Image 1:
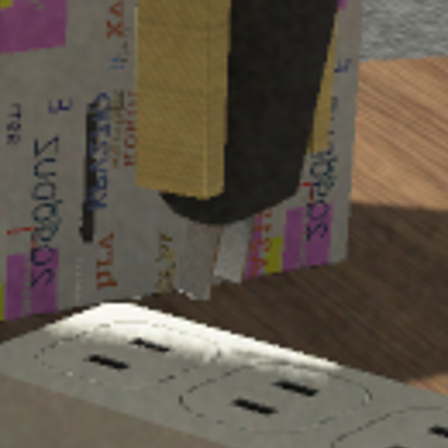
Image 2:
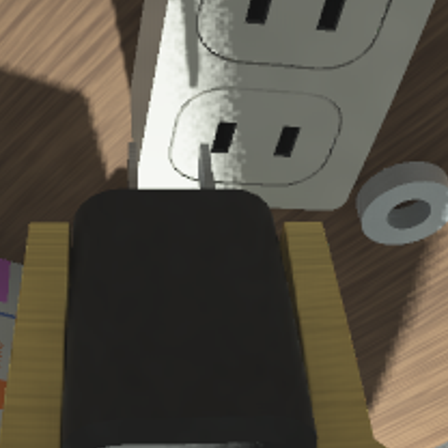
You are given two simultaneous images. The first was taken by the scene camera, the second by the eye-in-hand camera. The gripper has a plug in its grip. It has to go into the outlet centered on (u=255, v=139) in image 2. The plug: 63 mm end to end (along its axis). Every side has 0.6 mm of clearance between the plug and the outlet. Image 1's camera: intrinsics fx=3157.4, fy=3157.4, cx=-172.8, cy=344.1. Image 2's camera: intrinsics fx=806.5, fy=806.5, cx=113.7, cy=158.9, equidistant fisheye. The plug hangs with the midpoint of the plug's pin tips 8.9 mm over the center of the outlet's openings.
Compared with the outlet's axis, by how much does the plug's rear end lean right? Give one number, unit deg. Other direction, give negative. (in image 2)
+1
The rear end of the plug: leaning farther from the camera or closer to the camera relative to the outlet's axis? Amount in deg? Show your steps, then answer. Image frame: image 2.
If it were straight, the plug would be seen about 47° from end-on
It's seen about 38° from end-on
Its rear end leans 47 - 38 = 9° closer to the camera, so its tip points farther from the camera
Answer: closer, 9 degrees
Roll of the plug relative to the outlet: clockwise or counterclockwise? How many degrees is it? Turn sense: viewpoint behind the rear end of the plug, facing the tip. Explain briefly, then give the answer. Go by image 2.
Across its tip, its midline runs from (127, 155) to (206, 155)
Matched to the outlet, that would run from (127, 152) to (206, 158)
So it's rolled about 6° counterclockwise
Answer: counterclockwise, 6 degrees
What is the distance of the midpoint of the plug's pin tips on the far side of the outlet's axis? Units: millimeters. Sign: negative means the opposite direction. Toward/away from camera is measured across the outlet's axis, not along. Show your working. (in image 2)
Image 2: tip at (167, 155), outlet at (255, 139)
Image 1: tip at (208, 287), outlet at (129, 353)
Let g be the gap along the axis, d the offset away from image 2's camera, and s the offset to the right in image 2
s ≈ -16.6 mm
In image 2 it looks -0.2 mm out along the axis: 0.73 g + 0.68 d + 0.05 s = -0.2
In image 1 it looks 13.8 mm across the axis (right is positive): -0.94 d - 0.35 s = 13.8
Solving: g = 8.8 mm, d = -8.5 mm
Answer: -8.5
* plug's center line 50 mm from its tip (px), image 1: (263, 29)
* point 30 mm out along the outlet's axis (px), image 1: (136, 194)
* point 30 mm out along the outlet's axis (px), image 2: (278, 267)
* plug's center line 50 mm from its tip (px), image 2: (185, 386)
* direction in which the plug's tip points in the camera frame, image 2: [0.00, -0.62, 0.79]
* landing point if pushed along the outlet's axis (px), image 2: (164, 120)
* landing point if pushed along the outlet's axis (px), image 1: (206, 333)
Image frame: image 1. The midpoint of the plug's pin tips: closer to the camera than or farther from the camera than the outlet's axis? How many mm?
farther, 12.8 mm
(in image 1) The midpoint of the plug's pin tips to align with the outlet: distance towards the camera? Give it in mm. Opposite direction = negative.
+12.8
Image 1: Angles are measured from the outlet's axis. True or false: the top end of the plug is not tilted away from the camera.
True
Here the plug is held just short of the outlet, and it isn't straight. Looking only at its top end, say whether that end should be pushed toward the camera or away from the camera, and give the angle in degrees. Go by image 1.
Away from the camera, 4°
